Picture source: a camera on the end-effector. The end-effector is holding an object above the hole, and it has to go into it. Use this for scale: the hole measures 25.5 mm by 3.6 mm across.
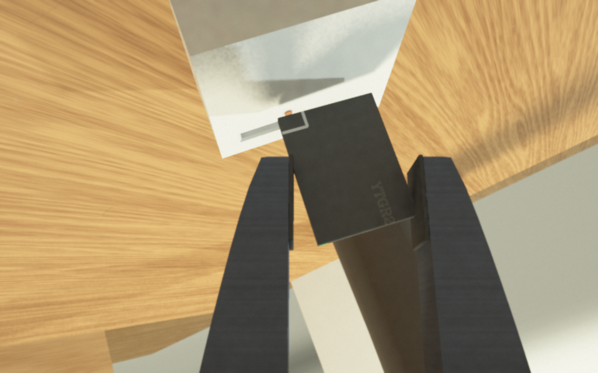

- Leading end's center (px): (324, 106)
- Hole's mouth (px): (288, 122)
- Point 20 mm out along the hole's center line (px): (316, 189)
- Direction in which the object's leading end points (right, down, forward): [-0.30, -0.92, 0.25]
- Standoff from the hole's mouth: 3.5 mm
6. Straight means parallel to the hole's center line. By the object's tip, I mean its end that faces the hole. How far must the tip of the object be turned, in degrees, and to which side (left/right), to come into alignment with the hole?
4 degrees, left
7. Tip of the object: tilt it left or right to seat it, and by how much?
Left by 4°
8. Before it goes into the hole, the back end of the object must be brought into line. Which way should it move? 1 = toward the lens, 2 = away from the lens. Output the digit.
1
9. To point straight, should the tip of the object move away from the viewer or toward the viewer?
away
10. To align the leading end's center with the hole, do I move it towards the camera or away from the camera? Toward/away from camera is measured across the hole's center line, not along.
Away
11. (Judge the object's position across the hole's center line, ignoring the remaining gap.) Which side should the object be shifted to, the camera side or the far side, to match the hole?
The far side, 6.9 mm.
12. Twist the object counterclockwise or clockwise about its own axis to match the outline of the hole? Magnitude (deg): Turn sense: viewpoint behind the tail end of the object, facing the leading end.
Clockwise, 1°
